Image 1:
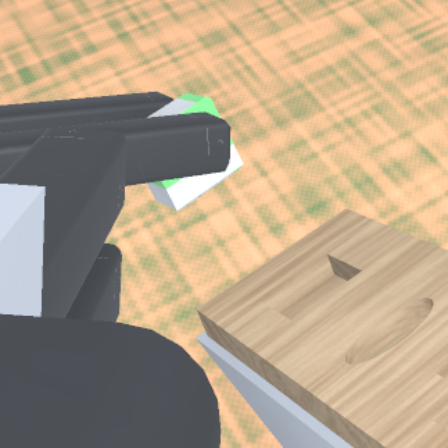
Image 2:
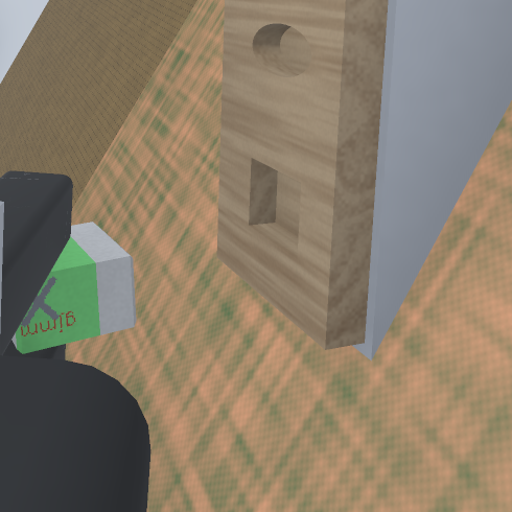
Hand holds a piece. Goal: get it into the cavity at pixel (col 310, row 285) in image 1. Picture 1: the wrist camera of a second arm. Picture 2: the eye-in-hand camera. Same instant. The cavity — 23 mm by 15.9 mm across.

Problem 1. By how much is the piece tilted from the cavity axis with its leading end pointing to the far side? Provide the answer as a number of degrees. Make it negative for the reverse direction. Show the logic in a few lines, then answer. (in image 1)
Leading end at (200, 184)
20 mm back along its center line: (164, 114)
If it were straight, that would be at (171, 112)
The difference has a component of 0.9 px to the far side
At about 1.39 px/mm, that's 0.9 / 1.39 = 0.6 mm
Its tail end leans asin(0.6 / 20) = 2° that way, so its leading end points to the near side
So: -2
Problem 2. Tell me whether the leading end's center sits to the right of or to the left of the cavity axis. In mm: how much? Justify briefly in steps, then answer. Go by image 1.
Leading end at (200, 184), cavity at (310, 285)
Gap along the axis ≈ 39.0 mm
Pushed straight in, it lands at (253, 315)
Its miss has a component of 64.1 px left
Scale that way ≈ 3.9 px/mm
Offset = 64.1 / 3.9 = 16.4 mm
So: left, 16.4 mm
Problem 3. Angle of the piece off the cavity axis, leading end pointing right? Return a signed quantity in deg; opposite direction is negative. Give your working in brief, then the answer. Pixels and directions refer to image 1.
Leading end at (200, 184)
20 mm back along its center line: (164, 114)
If it were straight, that would be at (171, 112)
The difference has a component of 7.2 px left
At about 4.27 px/mm, that's 7.2 / 4.27 = 1.7 mm
Its tail end leans asin(1.7 / 20) = 5° that way, so its leading end points right
So: +5
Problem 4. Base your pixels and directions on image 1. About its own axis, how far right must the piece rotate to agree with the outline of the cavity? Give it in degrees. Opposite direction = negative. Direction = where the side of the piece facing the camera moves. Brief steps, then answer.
Across its leading end, its midline runs from (169, 206) to (230, 164)
Matched to the cavity, that would run from (169, 206) to (230, 164)
So it's rolled about 0°
So: 0
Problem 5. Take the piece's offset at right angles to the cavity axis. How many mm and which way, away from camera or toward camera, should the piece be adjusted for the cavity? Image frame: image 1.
2.3 mm away from the camera.
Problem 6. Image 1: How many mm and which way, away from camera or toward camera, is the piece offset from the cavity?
2.3 mm toward the camera.
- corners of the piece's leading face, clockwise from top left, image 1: (160, 201), (220, 160), (241, 167), (179, 210)
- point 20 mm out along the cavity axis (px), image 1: (286, 220)
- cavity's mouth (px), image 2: (273, 205)
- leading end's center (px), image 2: (116, 270)
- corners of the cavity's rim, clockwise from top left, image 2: (251, 157), (301, 182), (297, 259), (248, 225)
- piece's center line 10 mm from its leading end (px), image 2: (60, 282)
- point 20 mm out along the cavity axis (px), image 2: (185, 213)
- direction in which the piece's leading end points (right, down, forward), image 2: [0.90, -0.12, 0.43]
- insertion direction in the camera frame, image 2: [0.92, -0.05, 0.38]
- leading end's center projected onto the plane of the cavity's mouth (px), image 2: (309, 247)
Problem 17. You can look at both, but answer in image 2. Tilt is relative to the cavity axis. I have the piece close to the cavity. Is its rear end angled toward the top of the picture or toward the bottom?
Bottom
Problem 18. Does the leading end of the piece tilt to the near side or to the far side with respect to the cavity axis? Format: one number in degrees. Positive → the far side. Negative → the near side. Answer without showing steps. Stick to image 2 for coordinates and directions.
+2
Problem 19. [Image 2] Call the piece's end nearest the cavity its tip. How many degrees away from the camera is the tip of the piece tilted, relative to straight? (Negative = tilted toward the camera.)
2°
